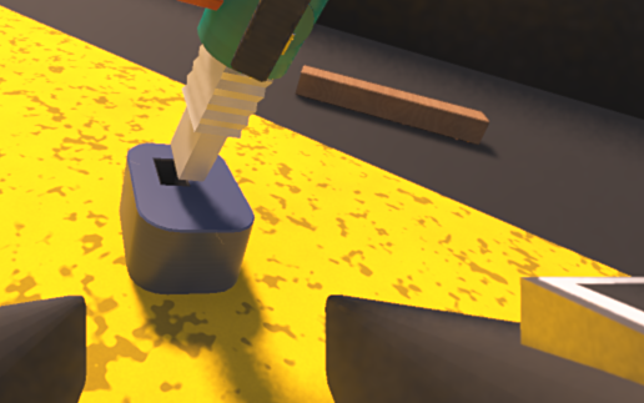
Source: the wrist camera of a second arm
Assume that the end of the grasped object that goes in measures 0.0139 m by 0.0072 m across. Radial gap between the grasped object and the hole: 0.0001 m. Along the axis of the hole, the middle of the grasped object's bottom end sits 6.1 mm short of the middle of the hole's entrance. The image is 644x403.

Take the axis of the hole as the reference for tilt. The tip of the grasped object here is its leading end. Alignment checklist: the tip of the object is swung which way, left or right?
left
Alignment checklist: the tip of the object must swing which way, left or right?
right
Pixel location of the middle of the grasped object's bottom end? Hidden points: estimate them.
[186, 162]
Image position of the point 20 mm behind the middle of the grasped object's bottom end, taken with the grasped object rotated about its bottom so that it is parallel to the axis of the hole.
[199, 95]
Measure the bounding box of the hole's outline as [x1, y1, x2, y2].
[154, 158, 188, 185]
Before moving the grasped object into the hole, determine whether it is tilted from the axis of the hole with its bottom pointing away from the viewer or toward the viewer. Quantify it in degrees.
13 degrees away
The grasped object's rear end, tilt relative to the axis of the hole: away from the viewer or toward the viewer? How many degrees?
13 degrees toward
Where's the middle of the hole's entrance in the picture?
[170, 171]
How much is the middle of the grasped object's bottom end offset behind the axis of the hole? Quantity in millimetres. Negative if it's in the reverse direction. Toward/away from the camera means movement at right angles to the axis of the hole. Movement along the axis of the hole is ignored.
-4.2
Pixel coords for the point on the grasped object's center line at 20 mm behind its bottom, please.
[213, 107]
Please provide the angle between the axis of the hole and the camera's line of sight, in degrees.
60
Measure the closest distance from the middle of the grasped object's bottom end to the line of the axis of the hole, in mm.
5.6
